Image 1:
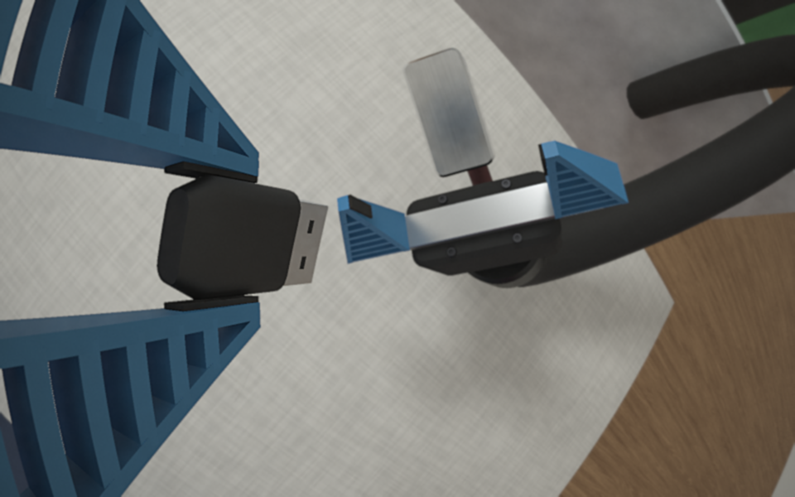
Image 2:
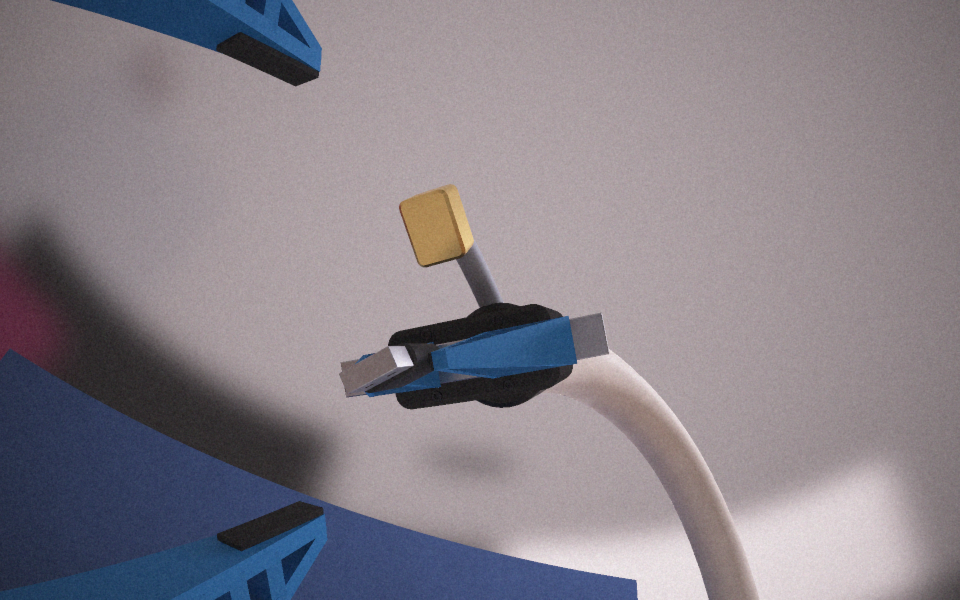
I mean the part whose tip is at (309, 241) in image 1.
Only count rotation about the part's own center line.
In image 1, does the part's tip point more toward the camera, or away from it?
away
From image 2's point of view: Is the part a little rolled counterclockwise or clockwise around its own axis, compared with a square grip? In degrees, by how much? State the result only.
17 degrees counterclockwise
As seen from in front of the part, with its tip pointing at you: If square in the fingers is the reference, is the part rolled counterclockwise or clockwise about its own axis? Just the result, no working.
counterclockwise
